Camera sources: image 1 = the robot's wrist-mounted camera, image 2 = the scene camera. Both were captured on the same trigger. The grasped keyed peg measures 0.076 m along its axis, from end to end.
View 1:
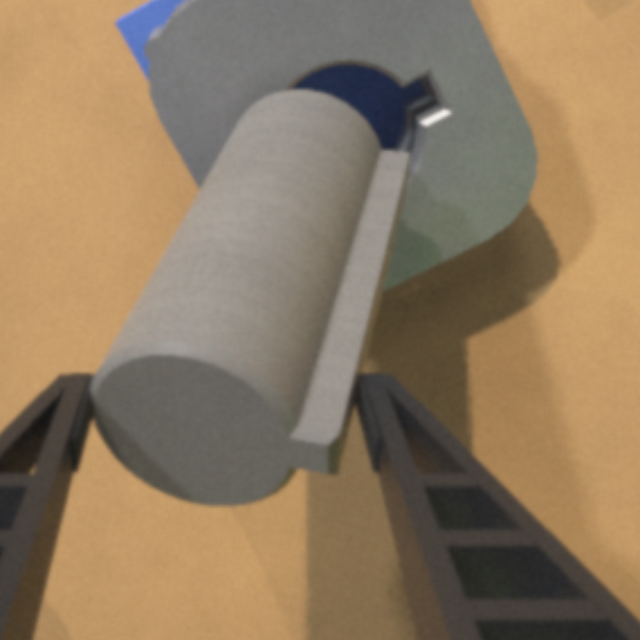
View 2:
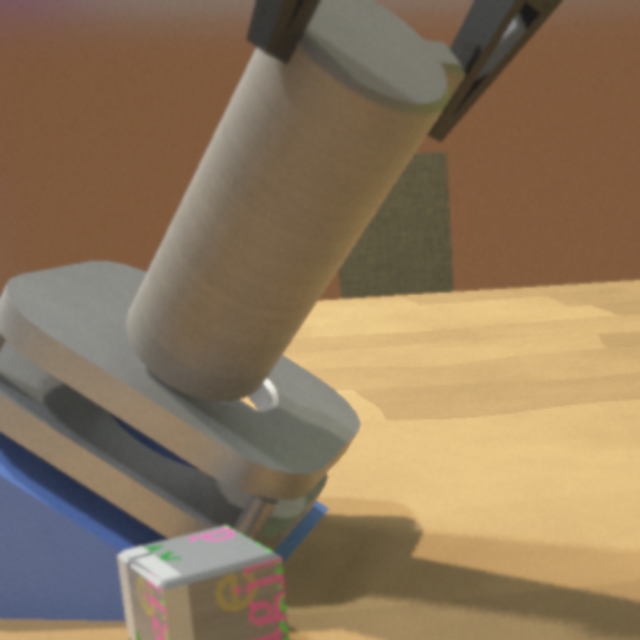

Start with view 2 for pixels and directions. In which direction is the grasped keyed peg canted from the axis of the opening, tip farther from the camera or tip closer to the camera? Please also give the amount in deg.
Farther, 23 degrees
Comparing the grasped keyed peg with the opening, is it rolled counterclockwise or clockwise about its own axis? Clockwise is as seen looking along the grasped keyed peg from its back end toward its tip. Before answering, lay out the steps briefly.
Across its tip, its midline runs from [169, 295] to [228, 399]
Matched to the opening, that would run from [144, 303] to [252, 388]
So it's rolled about 29° clockwise
=> Clockwise
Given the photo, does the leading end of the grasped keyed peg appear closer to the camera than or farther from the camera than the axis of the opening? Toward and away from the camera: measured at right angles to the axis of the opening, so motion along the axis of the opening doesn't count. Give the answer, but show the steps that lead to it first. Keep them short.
View 2: tip at [198, 346], opening at [210, 366]
View 1: tip at [307, 156], opening at [346, 140]
Let g be the gap along the axis, d the offset away from view 2's camera, and s the offset to the right in view 2
s ≈ -4.1 mm
In view 2 it looks 2.7 mm out along the axis: 0.94 g + 0.35 d = 2.7
In view 1 it looks -8.3 mm across the axis (right is positive): 0.97 d + 0.24 s = -8.3
Solving: g = 5.7 mm, d = -7.5 mm
=> Closer
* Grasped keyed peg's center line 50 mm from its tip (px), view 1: [240, 314]
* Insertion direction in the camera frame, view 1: [0.00, -0.27, 0.96]
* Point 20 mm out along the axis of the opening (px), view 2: [253, 288]
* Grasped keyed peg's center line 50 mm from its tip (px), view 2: [302, 163]
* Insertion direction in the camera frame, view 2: [-0.52, 0.80, 0.30]
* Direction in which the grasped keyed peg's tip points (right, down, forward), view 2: [-0.52, 0.58, 0.63]
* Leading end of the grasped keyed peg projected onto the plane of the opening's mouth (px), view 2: [186, 368]
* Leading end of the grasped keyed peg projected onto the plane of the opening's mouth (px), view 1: [304, 149]
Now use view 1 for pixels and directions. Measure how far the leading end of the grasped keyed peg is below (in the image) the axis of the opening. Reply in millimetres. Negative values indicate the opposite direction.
2.0
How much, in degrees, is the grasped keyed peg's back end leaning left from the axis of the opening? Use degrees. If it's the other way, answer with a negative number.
16
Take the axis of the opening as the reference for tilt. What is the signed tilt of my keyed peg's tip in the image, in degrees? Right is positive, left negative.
16°
